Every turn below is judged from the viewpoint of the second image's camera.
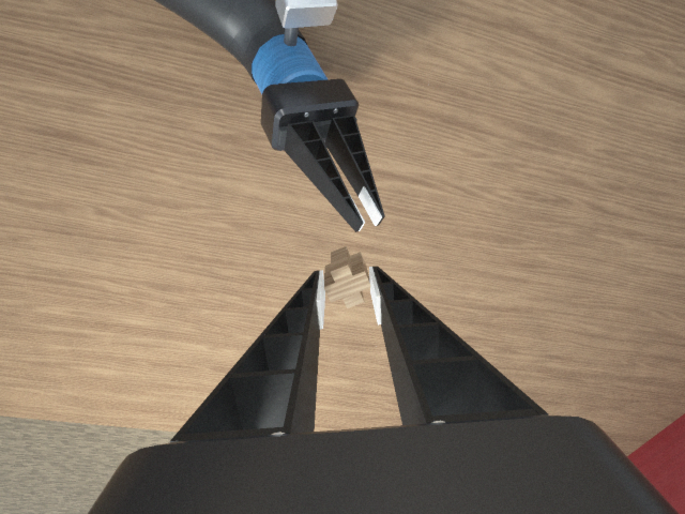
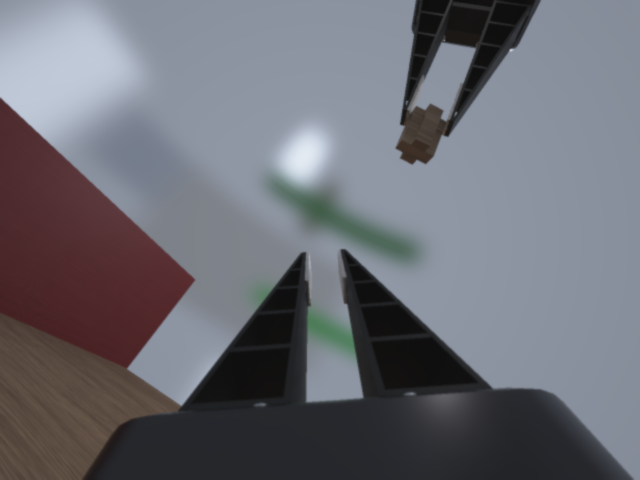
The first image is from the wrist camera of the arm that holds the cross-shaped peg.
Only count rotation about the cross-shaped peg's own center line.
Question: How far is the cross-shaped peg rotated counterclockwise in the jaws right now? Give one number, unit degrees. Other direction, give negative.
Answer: -18.1

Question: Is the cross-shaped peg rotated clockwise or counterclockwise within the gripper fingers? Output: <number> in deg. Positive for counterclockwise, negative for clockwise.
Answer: -18.1
